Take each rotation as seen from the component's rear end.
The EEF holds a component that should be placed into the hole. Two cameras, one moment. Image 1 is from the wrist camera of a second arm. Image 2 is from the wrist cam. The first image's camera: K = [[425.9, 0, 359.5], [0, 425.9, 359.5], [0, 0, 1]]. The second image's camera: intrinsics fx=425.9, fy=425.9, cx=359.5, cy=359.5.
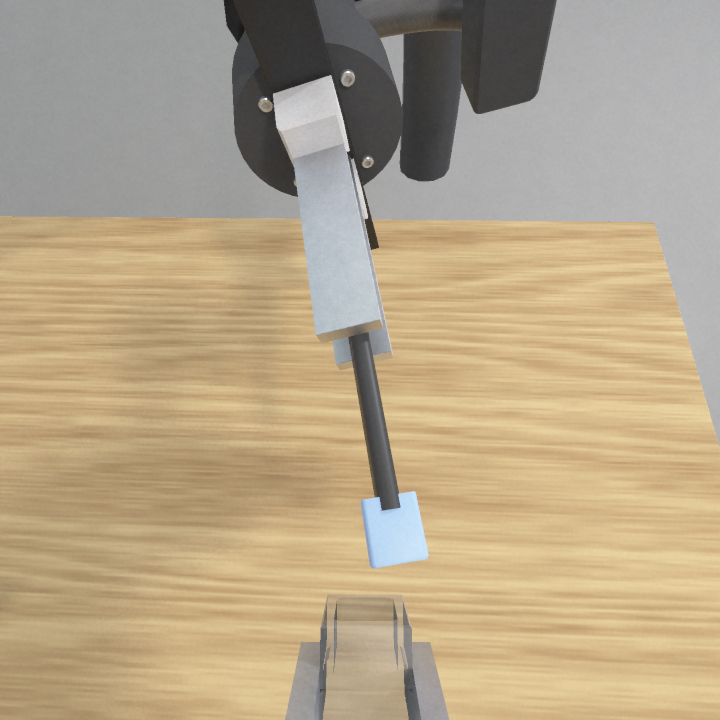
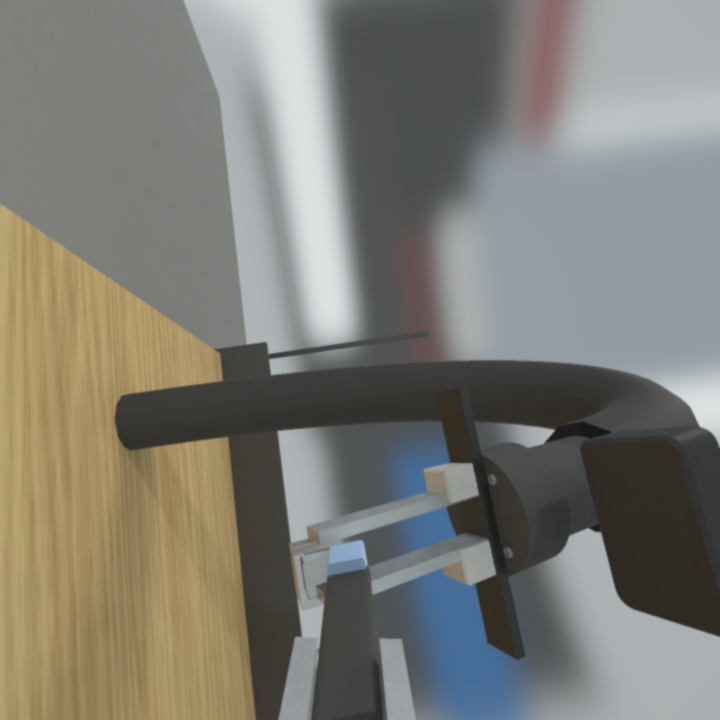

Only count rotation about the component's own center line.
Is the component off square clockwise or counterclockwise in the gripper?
Counterclockwise
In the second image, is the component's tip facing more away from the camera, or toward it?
Away
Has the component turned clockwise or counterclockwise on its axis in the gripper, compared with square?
Counterclockwise
